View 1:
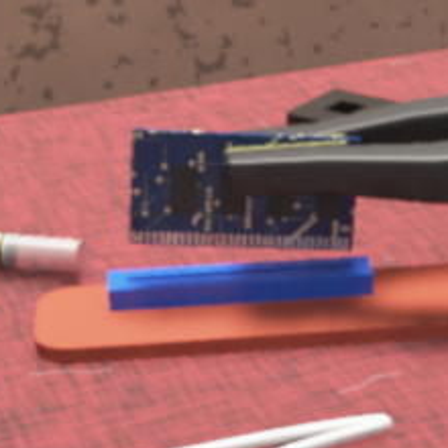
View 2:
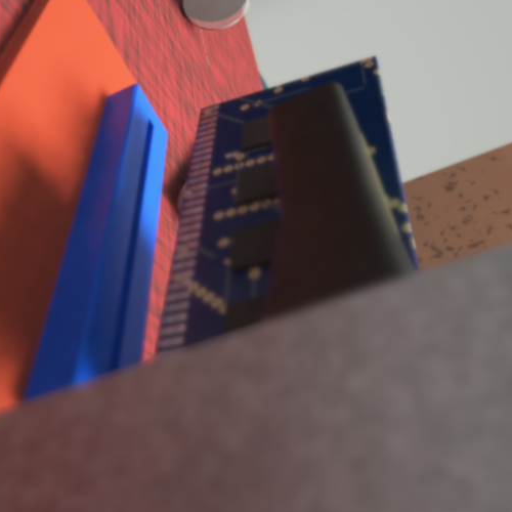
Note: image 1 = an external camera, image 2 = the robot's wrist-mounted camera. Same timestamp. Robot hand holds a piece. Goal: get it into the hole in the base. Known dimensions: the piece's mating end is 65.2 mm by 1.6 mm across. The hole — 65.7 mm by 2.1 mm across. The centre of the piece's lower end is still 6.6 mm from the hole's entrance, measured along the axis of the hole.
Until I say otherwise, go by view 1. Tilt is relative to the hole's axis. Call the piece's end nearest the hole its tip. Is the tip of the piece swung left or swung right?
It's swung left.
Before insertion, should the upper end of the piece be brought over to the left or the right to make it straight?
left
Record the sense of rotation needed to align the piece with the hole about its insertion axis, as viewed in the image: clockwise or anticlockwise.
clockwise
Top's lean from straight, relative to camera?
4° away from the camera.
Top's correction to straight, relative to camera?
4° toward the camera.
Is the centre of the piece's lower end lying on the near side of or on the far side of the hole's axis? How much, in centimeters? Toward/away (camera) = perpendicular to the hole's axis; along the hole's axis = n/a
0.29 cm to the far side
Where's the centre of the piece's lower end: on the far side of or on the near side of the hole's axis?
far side
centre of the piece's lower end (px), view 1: (241, 247)
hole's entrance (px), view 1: (240, 272)
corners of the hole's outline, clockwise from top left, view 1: (129, 277), (349, 263), (349, 266), (129, 280)
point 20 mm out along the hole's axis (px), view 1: (235, 208)
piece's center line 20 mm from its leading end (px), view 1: (245, 181)
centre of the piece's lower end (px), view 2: (181, 223)
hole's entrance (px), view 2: (136, 221)
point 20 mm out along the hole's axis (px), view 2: (250, 175)
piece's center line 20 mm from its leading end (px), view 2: (303, 193)
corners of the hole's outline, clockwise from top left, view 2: (148, 119), (153, 127), (116, 385), (107, 375)
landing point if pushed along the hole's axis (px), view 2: (144, 237)
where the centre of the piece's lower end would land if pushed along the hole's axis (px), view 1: (243, 267)
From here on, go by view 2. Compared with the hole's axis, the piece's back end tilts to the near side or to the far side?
near side
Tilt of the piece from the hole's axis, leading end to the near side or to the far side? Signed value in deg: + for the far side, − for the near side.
3
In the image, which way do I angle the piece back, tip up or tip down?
Tip down
